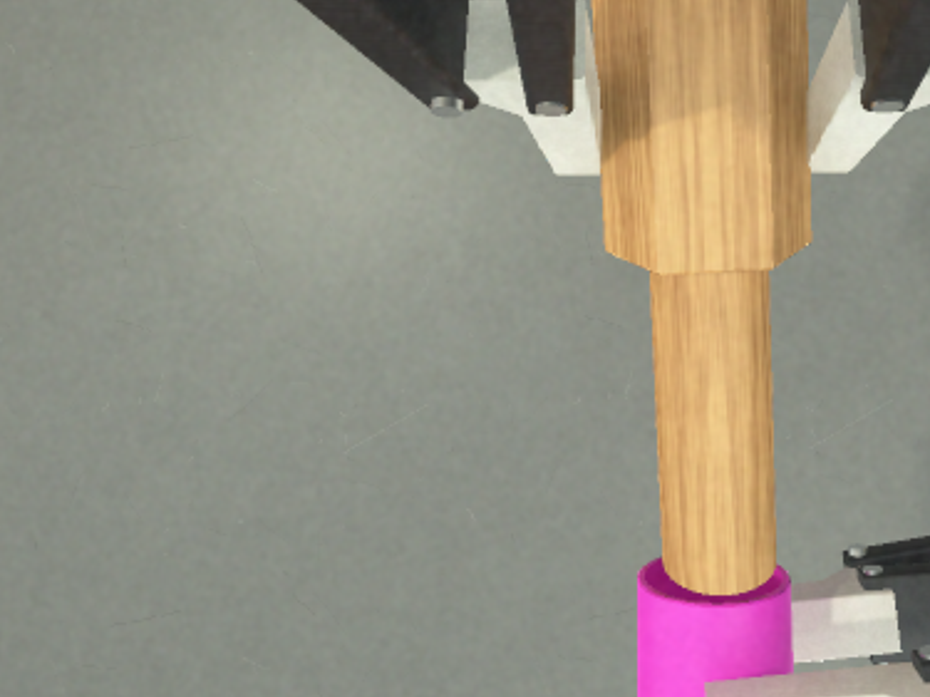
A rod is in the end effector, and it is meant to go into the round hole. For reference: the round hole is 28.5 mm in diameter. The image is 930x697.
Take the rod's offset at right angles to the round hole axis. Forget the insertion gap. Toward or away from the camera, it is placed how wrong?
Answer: Too much toward the camera
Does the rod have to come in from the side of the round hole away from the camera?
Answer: No
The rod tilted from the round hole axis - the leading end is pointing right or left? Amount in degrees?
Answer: 1° right
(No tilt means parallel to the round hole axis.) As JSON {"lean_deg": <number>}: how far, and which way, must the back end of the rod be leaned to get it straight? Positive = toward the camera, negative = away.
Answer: {"lean_deg": -16}
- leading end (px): (719, 558)
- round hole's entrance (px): (713, 574)
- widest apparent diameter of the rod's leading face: 114 px
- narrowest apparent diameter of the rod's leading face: 70 px
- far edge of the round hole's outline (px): (713, 551)
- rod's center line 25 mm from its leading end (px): (715, 440)
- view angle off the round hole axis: 71°
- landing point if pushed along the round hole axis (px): (719, 585)
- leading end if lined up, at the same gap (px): (712, 547)
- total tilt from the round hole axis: 16°
